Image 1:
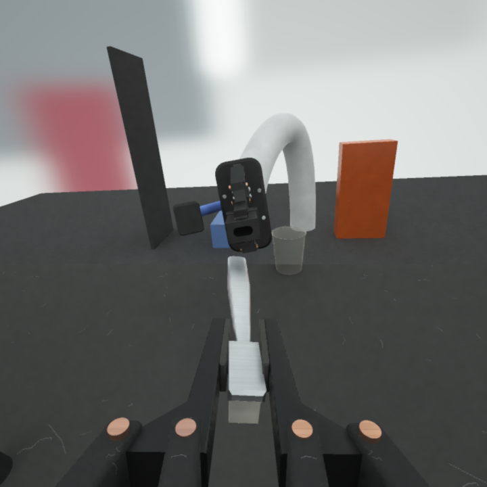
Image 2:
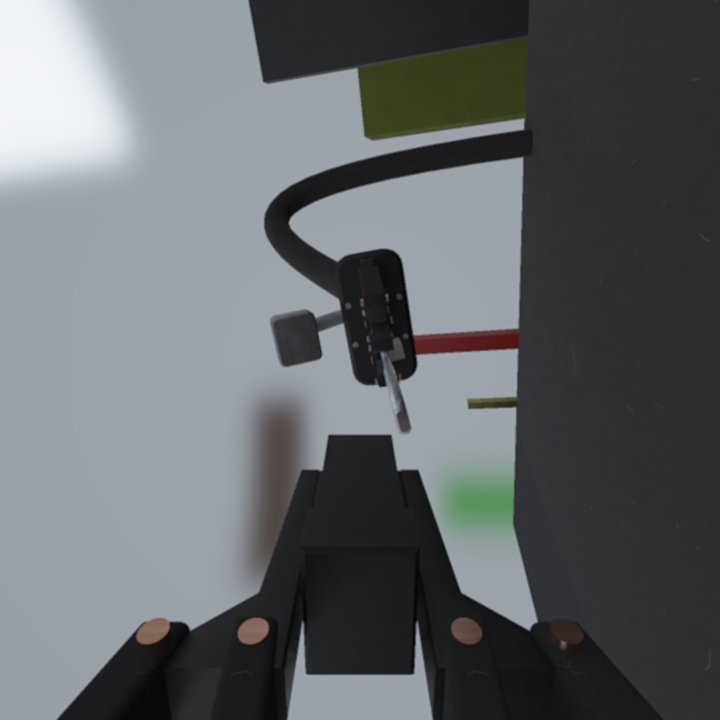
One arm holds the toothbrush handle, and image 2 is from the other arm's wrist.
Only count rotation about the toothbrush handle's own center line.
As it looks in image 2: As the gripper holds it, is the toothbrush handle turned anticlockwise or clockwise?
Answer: anticlockwise
